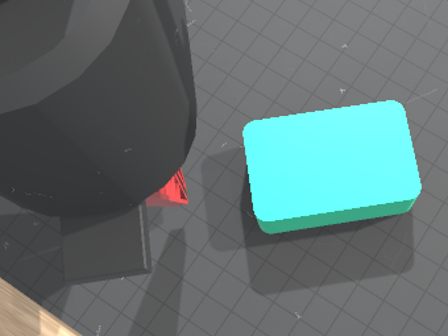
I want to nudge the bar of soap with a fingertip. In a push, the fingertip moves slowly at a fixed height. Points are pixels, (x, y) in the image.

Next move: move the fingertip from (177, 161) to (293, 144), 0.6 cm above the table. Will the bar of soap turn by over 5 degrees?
Yes

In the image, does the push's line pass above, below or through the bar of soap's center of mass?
Above it
